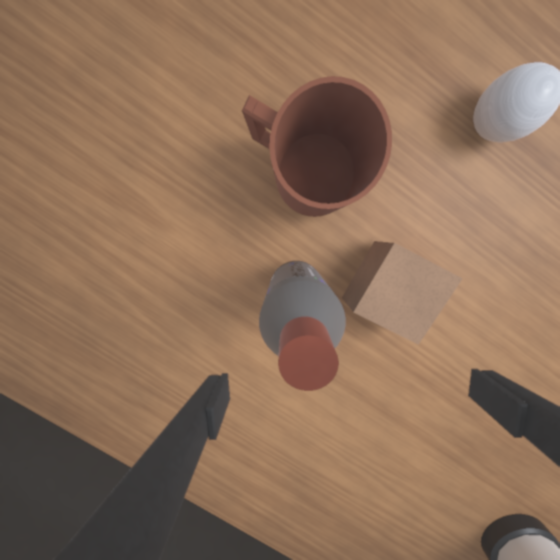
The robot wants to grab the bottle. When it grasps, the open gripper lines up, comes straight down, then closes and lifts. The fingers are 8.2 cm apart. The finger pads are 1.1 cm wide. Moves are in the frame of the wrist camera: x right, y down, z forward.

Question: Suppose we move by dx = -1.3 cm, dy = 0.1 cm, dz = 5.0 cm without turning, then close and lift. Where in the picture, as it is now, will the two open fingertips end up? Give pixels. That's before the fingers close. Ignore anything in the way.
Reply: (224, 349) and (373, 346)

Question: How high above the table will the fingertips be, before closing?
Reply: 15.1 cm

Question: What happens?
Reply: It's held firmly, and lifts cleanly.
